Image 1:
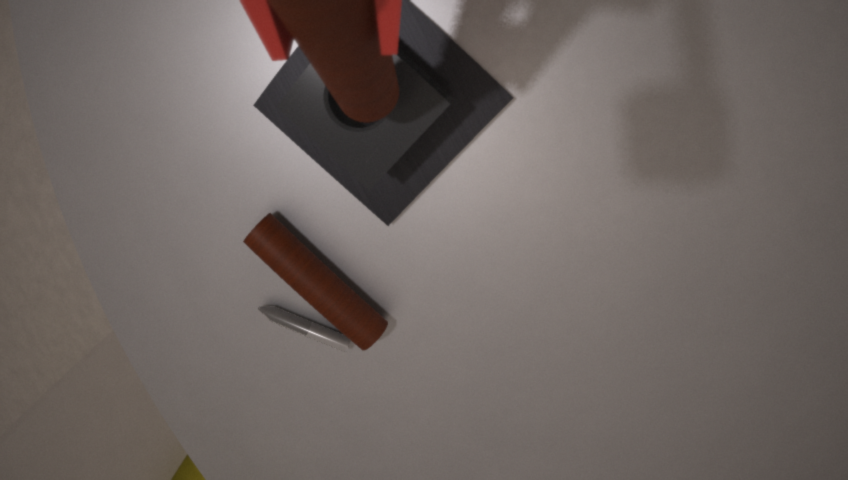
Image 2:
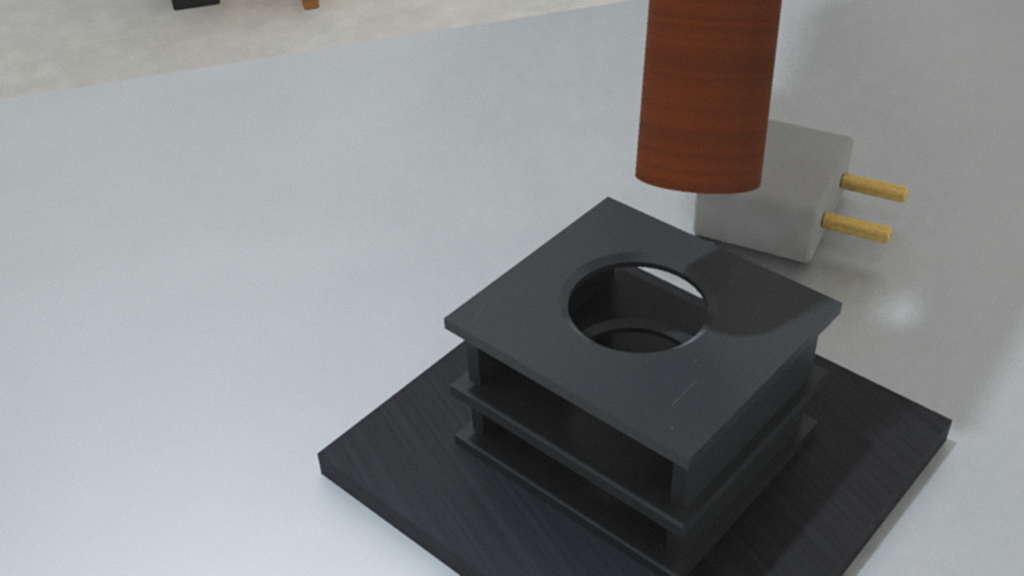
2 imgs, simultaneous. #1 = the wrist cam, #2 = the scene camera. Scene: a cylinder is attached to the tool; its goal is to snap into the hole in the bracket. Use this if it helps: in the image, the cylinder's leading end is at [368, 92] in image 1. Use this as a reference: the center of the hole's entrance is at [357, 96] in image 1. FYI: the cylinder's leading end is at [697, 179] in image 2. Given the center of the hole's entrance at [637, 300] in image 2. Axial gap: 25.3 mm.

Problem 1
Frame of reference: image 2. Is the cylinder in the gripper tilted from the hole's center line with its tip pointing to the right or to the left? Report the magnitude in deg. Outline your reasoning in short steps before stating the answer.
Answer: Tip at [697, 179]
30 mm back along its center line: [714, 6]
If it were straight, that would be at [711, 25]
The difference has a component of 3.4 px to the right
At about 6.1 px/mm, that's 3.4 / 6.1 = 0.6 mm
Its rear end leans asin(0.6 / 30) = 1° that way, so its tip points to the left
Final answer: 1° left
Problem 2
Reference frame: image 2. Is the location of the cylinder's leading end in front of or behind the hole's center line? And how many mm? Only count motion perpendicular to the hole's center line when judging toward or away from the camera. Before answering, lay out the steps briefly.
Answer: Image 2: tip at [697, 179], hole at [637, 300]
Image 1: tip at [368, 92], hole at [357, 96]
Let g be the gap along the axis, d the offset away from image 2's camera, and s the offset to the right in image 2
s ≈ 9.3 mm
In image 2 it looks 22.2 mm out along the axis: 0.76 g + 0.65 d - 0.02 s = 22.2
In image 1 it looks -0.5 mm across the axis (down is positive): -0.91 d + 0.41 s = -0.5
Solving: g = 25.4 mm, d = 4.7 mm
Final answer: 4.7 mm behind
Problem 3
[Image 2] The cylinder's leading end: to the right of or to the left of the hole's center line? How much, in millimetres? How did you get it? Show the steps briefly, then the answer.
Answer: Tip at [697, 179], hole at [637, 300]
Gap along the axis ≈ 25.3 mm
Pushed straight in, it lands at [687, 287]
Its miss has a component of 49.1 px to the right
Scale that way ≈ 5.26 px/mm
Offset = 49.1 / 5.26 = 9.3 mm
Final answer: 9.3 mm right
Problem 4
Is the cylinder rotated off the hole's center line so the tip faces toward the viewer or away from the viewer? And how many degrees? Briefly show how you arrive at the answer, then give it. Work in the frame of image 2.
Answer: If it were straight, the cylinder would be seen about 56° from end-on
It's seen about 78° from end-on
Its rear end leans 78 - 56 = 22° away from the viewer, so its tip points toward the viewer
Final answer: 22° toward
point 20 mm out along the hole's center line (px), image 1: [345, 100]
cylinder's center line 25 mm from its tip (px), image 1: [357, 67]
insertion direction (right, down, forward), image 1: [0.09, -0.35, 0.93]
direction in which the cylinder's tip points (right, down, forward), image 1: [0.00, 0.01, 1.00]
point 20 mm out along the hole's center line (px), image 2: [642, 215]
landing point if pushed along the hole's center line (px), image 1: [381, 89]
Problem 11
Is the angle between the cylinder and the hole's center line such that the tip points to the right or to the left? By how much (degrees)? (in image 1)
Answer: 5° left
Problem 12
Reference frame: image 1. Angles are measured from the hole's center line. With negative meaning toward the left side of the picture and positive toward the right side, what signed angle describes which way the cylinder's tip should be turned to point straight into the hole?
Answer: +5°
